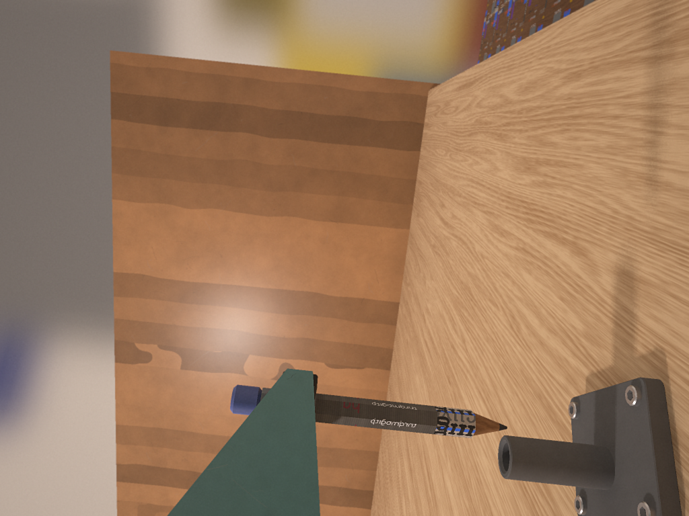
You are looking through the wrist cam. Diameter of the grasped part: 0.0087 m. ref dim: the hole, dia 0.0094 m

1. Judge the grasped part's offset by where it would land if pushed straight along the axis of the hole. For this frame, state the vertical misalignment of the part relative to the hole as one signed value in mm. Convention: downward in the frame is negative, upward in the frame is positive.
+9 mm
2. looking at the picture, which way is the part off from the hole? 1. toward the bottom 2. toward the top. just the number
2
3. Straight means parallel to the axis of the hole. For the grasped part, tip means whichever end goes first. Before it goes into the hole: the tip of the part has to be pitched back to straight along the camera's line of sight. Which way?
Toward the lens
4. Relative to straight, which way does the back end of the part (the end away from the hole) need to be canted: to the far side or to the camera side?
Far side
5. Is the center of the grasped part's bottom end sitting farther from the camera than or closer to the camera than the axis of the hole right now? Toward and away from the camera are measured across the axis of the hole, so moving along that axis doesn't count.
closer
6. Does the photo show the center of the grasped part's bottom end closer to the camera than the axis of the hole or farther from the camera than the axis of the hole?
closer
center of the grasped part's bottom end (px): [506, 427]
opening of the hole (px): [504, 456]
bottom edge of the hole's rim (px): [504, 471]
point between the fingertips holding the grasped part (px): [299, 398]
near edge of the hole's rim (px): [508, 457]
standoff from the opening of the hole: 4 mm
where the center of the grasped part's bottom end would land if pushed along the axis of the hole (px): [520, 429]
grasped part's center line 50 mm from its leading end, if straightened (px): [351, 410]
